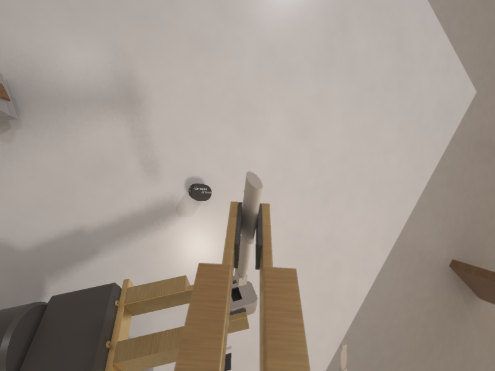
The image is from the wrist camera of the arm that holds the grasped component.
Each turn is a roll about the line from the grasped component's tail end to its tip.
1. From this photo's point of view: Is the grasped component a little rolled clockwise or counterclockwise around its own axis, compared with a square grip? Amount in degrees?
Counterclockwise, 21 deg
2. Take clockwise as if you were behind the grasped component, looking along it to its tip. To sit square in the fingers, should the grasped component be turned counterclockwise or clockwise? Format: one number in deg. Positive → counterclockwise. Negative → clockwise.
-21
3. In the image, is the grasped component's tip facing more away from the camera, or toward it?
Away
